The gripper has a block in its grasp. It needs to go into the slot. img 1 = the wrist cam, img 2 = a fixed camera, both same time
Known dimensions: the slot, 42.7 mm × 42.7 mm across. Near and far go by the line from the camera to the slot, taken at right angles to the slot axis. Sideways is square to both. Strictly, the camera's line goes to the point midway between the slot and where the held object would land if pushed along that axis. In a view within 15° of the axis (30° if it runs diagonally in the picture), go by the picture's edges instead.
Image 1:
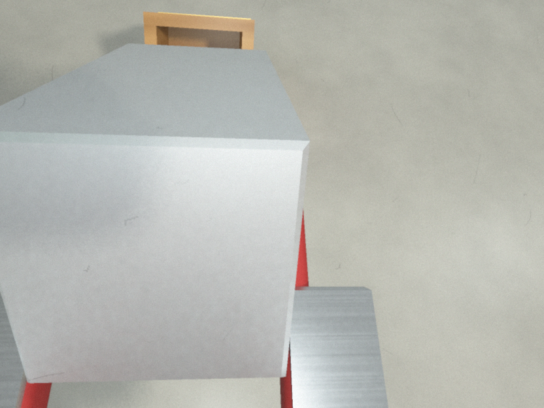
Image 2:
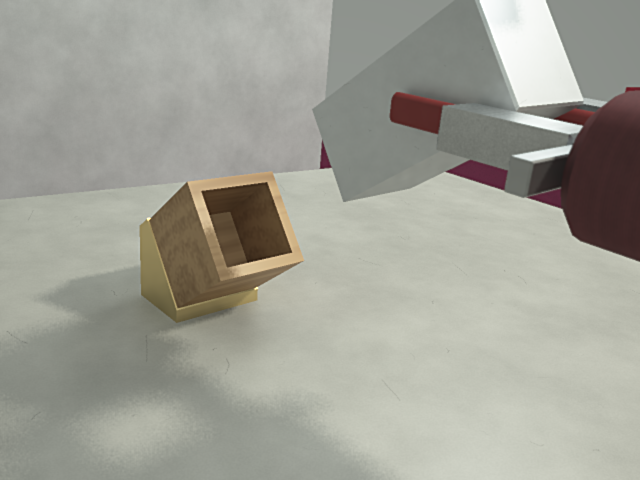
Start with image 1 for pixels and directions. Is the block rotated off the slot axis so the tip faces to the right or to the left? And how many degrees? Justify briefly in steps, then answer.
Tip at [199, 113]
50 mm back along its center line: [181, 173]
If it were straight, that would be at [185, 159]
The difference has a component of 5.3 px to the left
At about 4.67 px/mm, that's 5.3 / 4.67 = 1.1 mm
Its tail end leans asin(1.1 / 50) = 1° that way, so its tip points to the right
Answer: Right, 1 degree
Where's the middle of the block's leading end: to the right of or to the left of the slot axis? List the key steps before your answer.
Tip at [199, 113], slot at [199, 73]
Gap along the axis ≈ 91.3 mm
Pushed straight in, it lands at [210, 78]
Its miss has a component of 10.0 px to the right
Scale that way ≈ 1.93 px/mm
Offset = 10.0 / 1.93 = 5.2 mm
Answer: Right
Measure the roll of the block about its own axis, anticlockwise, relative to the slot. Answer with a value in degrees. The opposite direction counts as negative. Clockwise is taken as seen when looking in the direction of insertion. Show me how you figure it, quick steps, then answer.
Across its tip, its midline runs from [138, 110] to [259, 115]
Matched to the slot, that would run from [138, 110] to [259, 116]
So it's rolled about 1° anticlockwise
Answer: +1
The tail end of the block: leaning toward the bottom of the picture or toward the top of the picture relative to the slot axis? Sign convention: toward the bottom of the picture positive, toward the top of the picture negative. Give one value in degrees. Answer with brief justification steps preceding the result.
Tip at [199, 113]
50 mm back along its center line: [181, 173]
If it were straight, that would be at [185, 159]
The difference has a component of 13.7 px toward the bottom of the picture
At about 4.4 px/mm, that's 13.7 / 4.4 = 3.1 mm
Its tail end leans asin(3.1 / 50) = 4° that way, so its tip points toward the top of the picture
Answer: +4
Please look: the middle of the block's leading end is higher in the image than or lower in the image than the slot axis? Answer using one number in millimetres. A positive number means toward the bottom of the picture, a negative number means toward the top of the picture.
+2.8
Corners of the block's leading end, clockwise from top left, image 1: [132, 46], [262, 53], [257, 170], [143, 167]
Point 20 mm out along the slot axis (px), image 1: [197, 77]
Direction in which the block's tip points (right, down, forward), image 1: [-0.08, -0.46, 0.89]
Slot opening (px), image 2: [248, 222]
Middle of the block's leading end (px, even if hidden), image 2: [361, 151]
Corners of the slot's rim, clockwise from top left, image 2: [201, 190], [267, 181], [292, 252], [226, 267]
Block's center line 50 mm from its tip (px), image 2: [446, 100]
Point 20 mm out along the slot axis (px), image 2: [266, 208]
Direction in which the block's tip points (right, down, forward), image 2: [-0.57, 0.27, 0.77]
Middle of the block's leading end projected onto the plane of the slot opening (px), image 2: [257, 225]
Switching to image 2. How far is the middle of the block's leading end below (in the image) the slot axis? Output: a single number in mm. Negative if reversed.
+4.2
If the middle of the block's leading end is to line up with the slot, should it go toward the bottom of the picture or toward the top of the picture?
Up
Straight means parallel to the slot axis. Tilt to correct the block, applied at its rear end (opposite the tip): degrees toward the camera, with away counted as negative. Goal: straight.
-2°
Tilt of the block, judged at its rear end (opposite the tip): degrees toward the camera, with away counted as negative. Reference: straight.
2°
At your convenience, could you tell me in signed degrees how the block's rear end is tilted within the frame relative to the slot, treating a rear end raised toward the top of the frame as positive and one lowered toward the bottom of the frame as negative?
-3°
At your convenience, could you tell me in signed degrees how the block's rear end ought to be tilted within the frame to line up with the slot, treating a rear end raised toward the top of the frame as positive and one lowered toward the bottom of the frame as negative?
+3°
